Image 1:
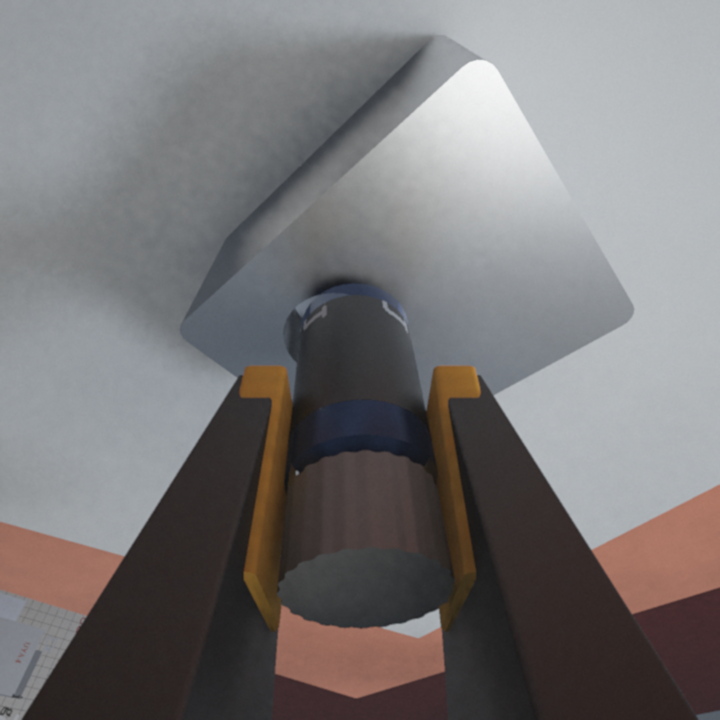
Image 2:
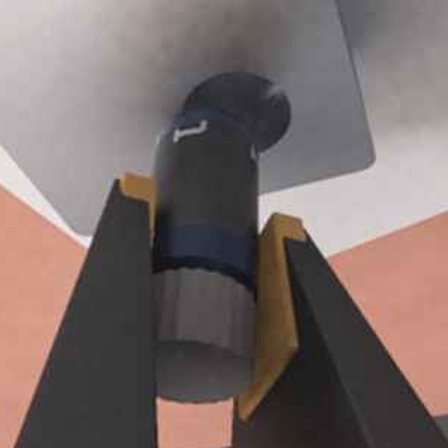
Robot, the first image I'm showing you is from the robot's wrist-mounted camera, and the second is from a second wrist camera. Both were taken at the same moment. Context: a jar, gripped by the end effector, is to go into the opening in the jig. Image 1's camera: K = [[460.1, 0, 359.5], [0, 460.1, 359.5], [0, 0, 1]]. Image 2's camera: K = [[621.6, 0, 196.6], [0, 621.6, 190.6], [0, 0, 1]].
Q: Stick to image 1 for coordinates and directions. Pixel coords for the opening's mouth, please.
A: (336, 338)
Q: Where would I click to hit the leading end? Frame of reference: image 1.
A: (354, 324)
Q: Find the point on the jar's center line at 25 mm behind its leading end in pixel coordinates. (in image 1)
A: (358, 416)
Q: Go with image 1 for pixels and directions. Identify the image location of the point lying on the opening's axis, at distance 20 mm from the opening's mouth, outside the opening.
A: (331, 406)
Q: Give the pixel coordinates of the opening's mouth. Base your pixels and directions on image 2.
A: (236, 117)
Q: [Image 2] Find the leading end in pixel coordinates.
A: (208, 141)
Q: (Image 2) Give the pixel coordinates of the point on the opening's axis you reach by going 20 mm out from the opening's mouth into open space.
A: (237, 188)
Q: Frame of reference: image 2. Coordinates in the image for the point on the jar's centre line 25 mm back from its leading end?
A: (199, 234)
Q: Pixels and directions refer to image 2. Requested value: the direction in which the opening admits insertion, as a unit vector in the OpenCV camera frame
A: [0.04, -0.72, 0.69]
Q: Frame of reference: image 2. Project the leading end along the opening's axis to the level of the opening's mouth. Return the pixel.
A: (208, 132)
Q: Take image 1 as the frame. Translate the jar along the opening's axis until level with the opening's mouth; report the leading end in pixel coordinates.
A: (354, 315)
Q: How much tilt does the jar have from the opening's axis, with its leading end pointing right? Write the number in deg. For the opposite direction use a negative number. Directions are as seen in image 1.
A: -2
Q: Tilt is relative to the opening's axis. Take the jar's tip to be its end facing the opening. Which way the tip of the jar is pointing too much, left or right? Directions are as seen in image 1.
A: It points too much to the left.
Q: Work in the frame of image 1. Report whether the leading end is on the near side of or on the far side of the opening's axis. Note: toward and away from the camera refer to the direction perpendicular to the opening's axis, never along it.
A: Near side
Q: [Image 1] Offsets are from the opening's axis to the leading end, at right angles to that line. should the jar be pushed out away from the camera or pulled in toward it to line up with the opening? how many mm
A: pushed out away from the camera, 6.0 mm
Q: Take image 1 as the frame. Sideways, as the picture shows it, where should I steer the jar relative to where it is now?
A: Further left
